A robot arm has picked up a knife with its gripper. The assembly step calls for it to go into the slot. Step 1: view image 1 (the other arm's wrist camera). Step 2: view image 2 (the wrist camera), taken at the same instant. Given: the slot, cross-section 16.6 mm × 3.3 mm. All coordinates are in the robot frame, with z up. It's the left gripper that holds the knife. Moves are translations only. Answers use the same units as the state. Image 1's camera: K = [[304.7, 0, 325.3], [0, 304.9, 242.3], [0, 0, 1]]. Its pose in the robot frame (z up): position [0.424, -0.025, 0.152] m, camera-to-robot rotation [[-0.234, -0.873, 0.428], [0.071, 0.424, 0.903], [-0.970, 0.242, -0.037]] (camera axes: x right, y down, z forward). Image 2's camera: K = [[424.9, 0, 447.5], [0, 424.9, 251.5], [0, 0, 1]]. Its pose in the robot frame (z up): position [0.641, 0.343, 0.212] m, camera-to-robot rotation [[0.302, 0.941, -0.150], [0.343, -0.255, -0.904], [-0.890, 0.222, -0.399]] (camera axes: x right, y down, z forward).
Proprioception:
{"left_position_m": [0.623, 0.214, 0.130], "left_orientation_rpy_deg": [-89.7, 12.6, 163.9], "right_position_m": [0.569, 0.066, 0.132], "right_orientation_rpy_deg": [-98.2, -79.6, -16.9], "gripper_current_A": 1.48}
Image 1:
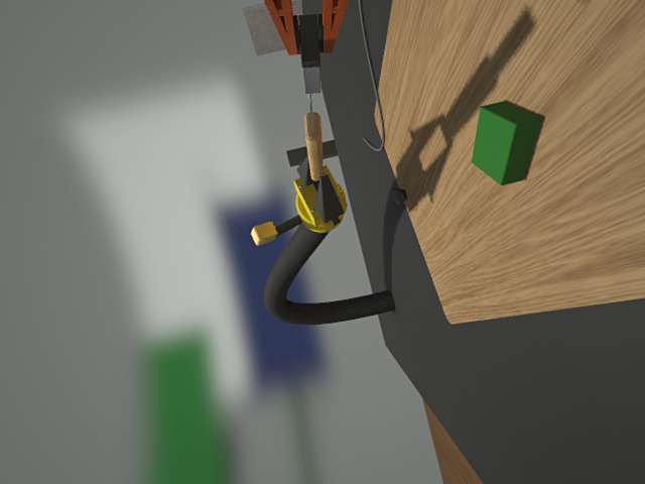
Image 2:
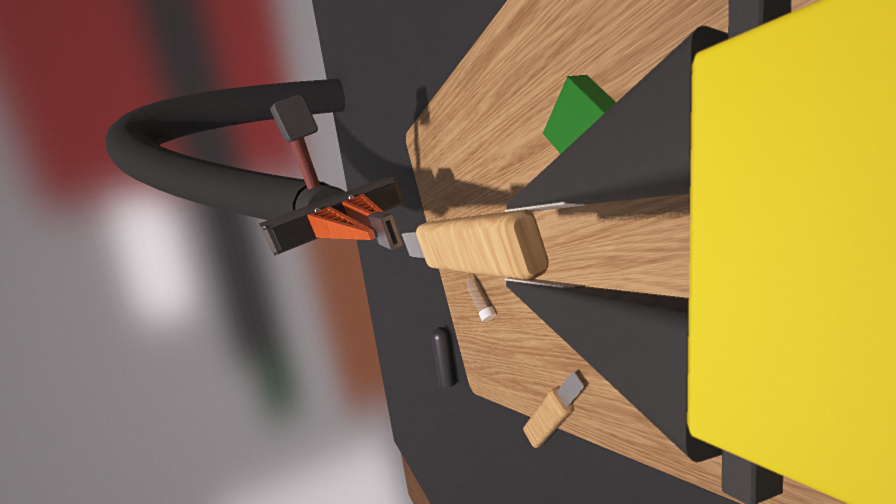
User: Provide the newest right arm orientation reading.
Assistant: [-98.2, -79.6, -16.9]

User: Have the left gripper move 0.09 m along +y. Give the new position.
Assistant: [0.623, 0.304, 0.130]

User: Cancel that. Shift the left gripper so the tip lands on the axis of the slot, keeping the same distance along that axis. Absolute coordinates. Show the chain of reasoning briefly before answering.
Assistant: Now at [0.623, 0.214, 0.130]
Move by [-0.004, 0.002, -0.001]
x: 0.623 - 0.004 = 0.619
y: 0.214 + 0.002 = 0.216
z: 0.130 - 0.001 = 0.129
=> [0.619, 0.216, 0.129]
